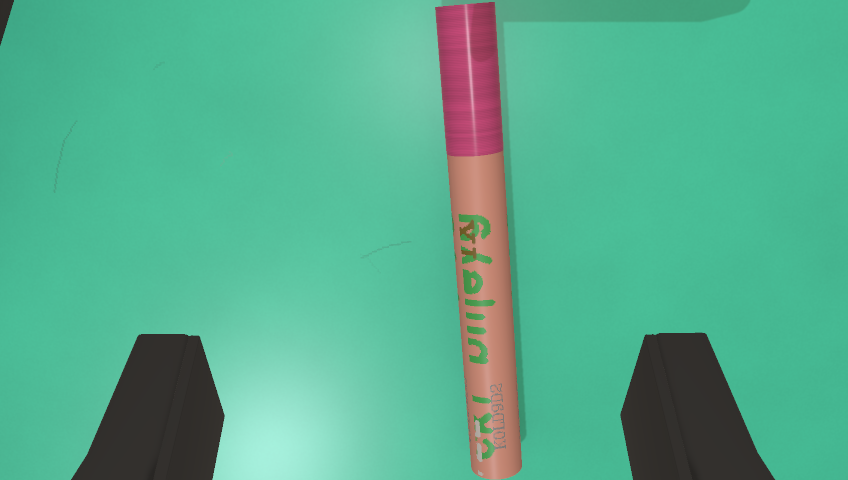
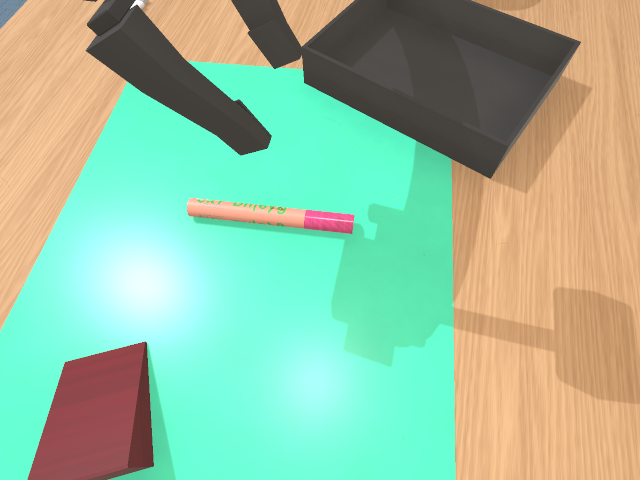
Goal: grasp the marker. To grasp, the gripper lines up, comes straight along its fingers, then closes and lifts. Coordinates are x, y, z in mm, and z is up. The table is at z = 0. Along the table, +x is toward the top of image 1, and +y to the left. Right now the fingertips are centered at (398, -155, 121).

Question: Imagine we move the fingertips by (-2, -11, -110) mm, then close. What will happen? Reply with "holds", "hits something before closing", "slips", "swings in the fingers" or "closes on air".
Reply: holds
